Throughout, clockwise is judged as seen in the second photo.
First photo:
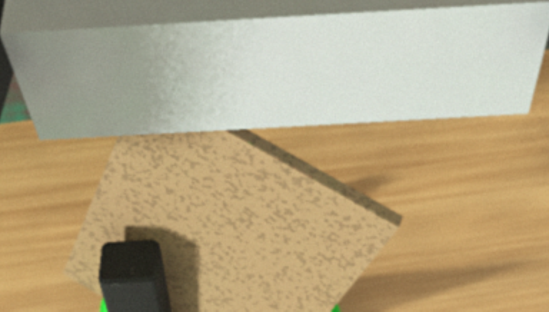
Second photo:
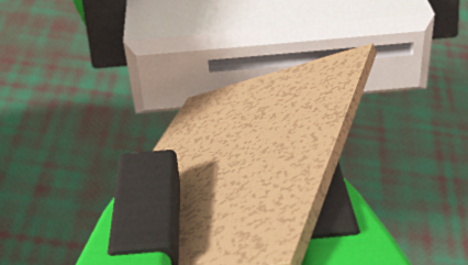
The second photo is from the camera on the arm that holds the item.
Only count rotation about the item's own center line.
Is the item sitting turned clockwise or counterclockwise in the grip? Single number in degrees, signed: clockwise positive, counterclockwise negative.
-24.4
